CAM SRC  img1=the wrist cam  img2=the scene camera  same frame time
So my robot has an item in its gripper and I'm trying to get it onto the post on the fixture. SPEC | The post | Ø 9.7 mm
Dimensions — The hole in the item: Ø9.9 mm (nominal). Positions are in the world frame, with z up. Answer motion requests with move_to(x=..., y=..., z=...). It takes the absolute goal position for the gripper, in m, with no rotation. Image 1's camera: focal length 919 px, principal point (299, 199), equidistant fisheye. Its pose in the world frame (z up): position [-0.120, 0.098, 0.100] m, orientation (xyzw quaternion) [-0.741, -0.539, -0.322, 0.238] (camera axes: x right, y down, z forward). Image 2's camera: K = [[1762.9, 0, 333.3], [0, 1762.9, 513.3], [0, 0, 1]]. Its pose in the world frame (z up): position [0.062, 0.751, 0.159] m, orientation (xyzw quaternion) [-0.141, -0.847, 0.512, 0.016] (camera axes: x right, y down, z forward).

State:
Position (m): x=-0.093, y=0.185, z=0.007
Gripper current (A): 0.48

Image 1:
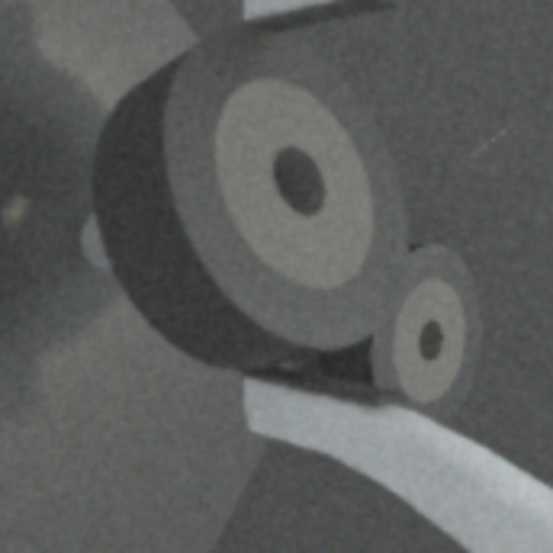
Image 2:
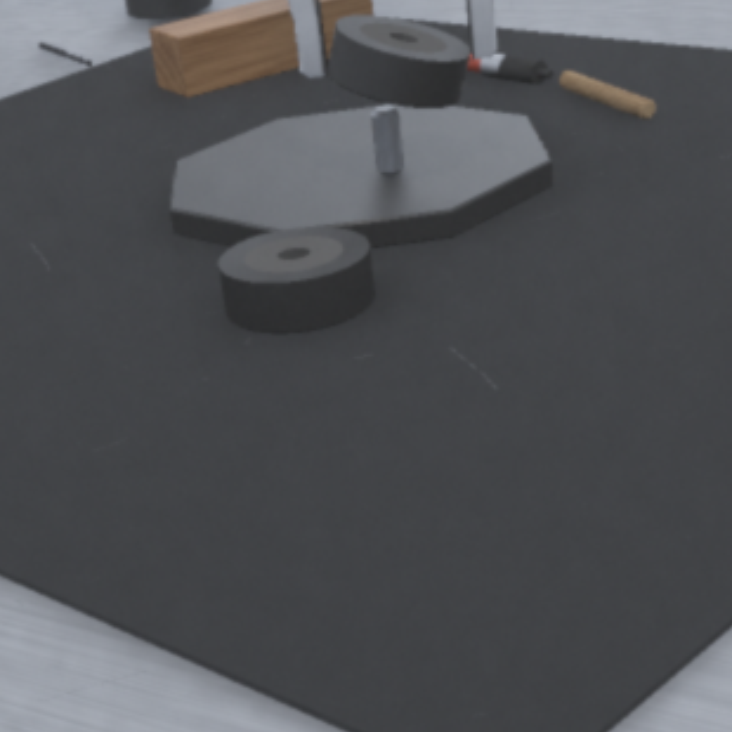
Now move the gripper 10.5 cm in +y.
move_to(x=-0.093, y=0.290, z=0.007)

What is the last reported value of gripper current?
0.48 A
